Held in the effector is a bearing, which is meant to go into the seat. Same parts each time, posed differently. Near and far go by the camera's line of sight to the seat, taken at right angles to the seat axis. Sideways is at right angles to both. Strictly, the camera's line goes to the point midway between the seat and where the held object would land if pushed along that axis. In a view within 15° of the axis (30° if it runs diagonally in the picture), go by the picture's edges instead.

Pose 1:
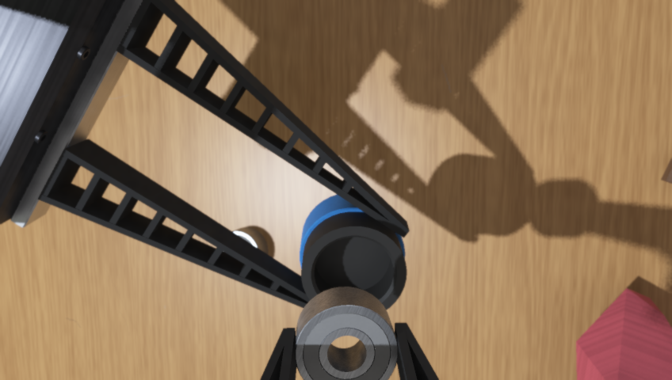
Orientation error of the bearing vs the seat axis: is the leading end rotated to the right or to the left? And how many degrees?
left, 3 degrees

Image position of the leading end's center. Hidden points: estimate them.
[343, 331]

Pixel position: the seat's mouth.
[354, 275]

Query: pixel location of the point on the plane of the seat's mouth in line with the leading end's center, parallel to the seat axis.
[341, 275]

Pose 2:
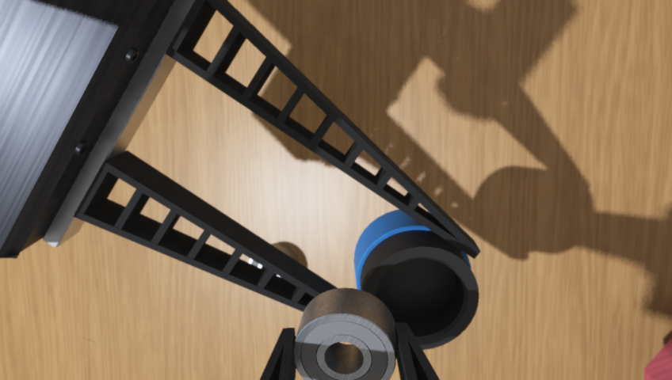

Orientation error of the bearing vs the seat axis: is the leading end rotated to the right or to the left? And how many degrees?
right, 7 degrees

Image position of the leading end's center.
[347, 329]

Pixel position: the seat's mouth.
[420, 300]

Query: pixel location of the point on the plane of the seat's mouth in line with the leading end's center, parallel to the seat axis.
[346, 301]

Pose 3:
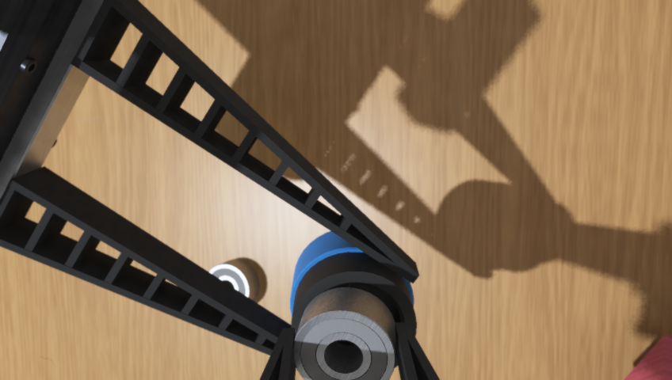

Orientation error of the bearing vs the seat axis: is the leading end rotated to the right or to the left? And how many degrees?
right, 7 degrees

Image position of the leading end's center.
[348, 330]

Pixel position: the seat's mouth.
[353, 328]

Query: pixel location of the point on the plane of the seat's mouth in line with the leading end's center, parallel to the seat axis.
[347, 324]

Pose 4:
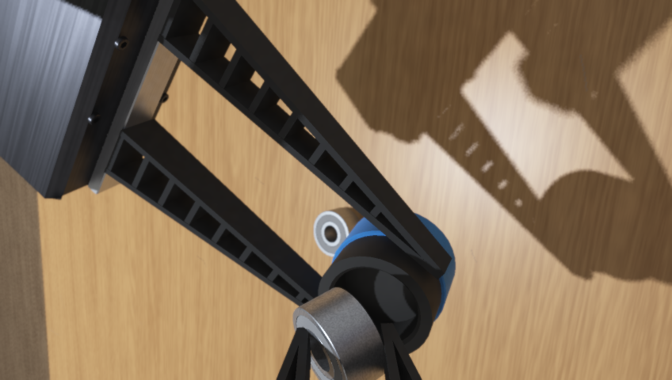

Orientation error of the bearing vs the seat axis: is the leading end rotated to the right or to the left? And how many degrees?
right, 27 degrees

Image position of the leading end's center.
[356, 331]

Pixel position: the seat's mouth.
[372, 308]

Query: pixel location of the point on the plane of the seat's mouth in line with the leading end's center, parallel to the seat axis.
[372, 302]

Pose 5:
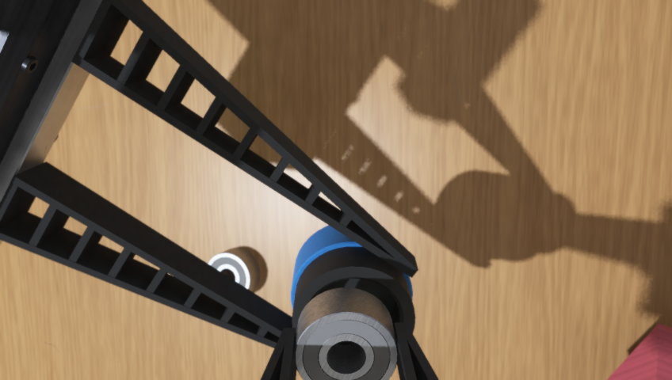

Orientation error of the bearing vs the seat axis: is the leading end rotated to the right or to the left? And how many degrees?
0 degrees

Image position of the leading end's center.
[345, 329]

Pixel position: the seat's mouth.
[353, 321]

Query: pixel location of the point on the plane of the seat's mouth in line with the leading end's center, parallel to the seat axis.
[344, 318]

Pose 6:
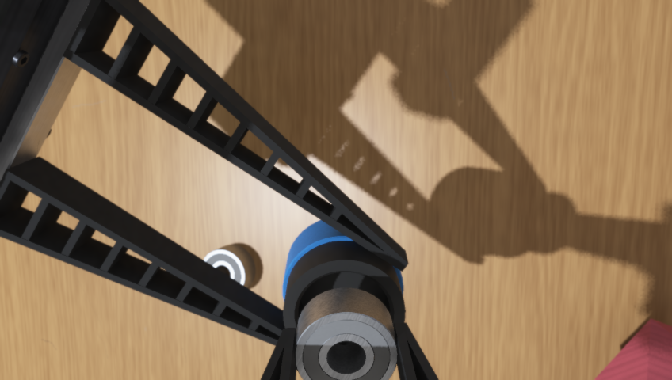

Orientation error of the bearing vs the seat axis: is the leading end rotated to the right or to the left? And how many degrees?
0 degrees

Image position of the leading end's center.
[345, 329]

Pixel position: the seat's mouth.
[344, 315]

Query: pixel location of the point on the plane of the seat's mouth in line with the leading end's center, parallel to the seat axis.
[344, 315]

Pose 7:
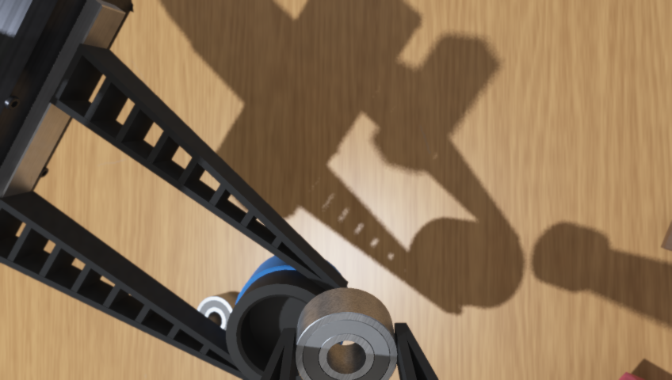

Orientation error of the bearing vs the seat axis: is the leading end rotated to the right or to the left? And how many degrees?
left, 8 degrees

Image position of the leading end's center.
[345, 329]

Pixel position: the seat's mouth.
[282, 339]

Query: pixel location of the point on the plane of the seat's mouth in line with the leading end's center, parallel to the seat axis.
[347, 311]

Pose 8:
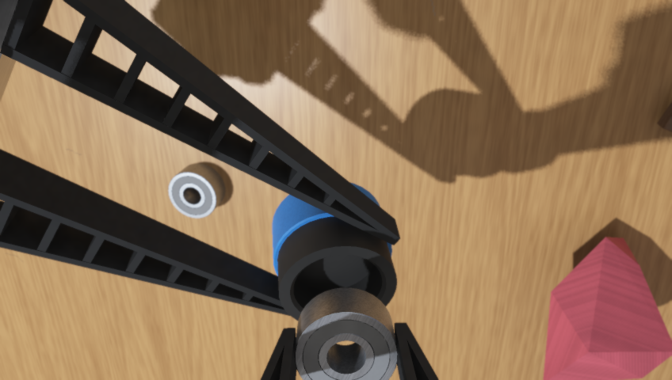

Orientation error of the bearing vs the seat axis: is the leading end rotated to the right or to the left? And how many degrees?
right, 4 degrees

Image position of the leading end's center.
[345, 329]

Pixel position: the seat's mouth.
[338, 289]

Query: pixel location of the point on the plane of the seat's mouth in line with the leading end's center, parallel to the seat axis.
[338, 290]
